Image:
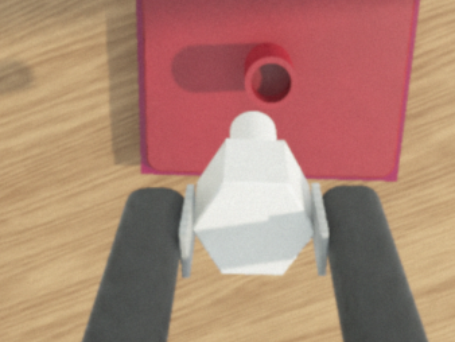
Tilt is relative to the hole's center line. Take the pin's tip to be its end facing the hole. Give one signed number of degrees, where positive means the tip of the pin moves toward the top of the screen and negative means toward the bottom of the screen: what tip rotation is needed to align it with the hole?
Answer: -7
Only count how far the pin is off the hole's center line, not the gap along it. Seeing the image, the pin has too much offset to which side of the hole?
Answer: The left
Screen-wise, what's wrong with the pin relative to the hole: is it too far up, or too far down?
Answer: It's too far down on the screen.
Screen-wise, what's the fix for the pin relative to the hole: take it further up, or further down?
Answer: Take it further up on the screen.
